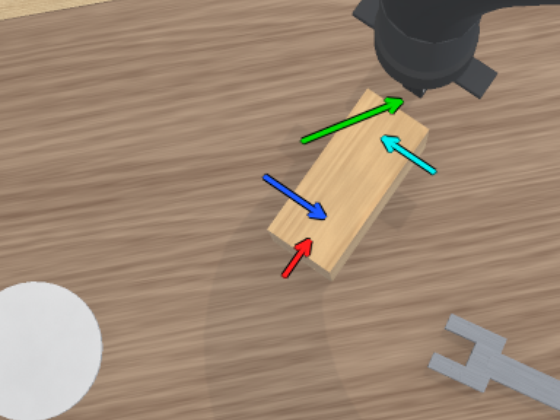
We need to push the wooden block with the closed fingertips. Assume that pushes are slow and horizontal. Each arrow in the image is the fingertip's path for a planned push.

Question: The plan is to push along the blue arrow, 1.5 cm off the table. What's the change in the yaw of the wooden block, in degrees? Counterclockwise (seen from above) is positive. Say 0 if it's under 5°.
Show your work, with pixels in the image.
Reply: The push goes from [265, 177] to [323, 216].
In the image, it goes mostly right.
The center of mass is at [349, 187].
The push's line passes below the center of mass.
Pushing right, below the center of mass, turns it counterclockwise.
Answer: 25
